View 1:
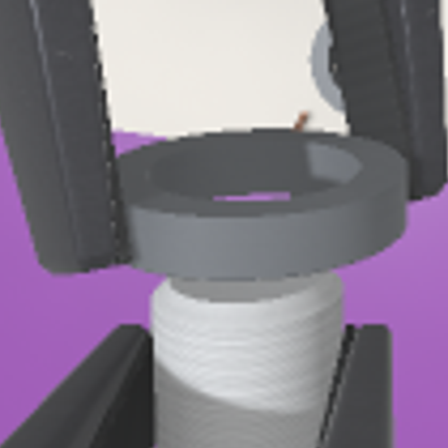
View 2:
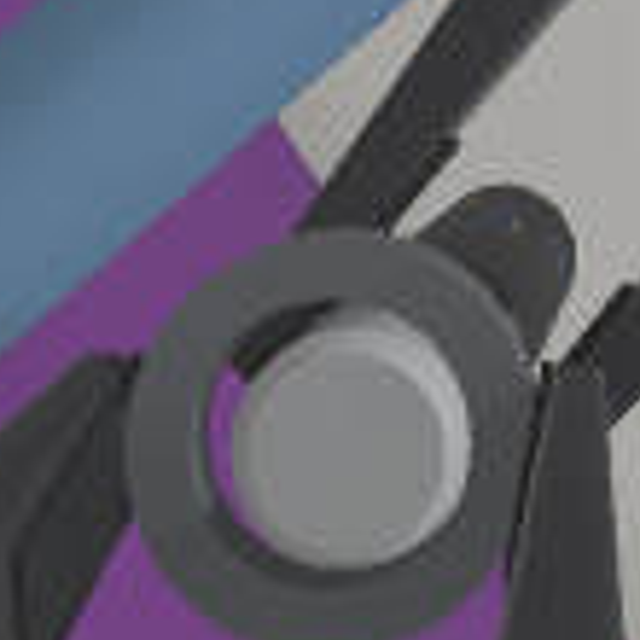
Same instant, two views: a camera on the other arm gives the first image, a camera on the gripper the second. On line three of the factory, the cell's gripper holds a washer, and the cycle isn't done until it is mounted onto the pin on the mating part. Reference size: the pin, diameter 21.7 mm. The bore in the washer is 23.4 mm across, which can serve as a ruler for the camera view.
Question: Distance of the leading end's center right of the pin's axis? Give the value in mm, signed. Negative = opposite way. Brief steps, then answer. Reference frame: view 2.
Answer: Leading end at (343, 428), pin at (346, 454)
Gap along the axis ≈ 6.8 mm
Pushed straight on, it lands at (357, 412)
Its miss has a component of 9.9 px right
Scale that way ≈ 11.16 px/mm
Offset = 9.9 / 11.16 = 0.9 mm
Final answer: 0.9
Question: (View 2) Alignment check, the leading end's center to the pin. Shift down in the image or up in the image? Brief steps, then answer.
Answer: Leading end at (343, 428), pin at (346, 454)
Gap along the axis ≈ 6.8 mm
Pushed straight on, it lands at (357, 412)
Its miss has a component of 42.1 px up in the image
Scale that way ≈ 11.46 px/mm
Offset = 42.1 / 11.46 = 3.7 mm
Final answer: Down
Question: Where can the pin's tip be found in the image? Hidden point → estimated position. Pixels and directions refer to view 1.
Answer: (247, 273)
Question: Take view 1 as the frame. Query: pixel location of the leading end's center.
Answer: (255, 226)
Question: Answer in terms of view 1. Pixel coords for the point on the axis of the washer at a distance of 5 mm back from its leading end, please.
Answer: (254, 183)
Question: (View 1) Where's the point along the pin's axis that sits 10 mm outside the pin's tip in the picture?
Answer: (245, 189)
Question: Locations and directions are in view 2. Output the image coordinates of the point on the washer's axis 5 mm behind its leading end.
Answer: (332, 439)
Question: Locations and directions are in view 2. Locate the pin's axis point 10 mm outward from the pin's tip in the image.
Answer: (325, 480)
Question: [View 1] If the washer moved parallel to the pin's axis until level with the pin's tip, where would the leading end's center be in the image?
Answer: (256, 284)
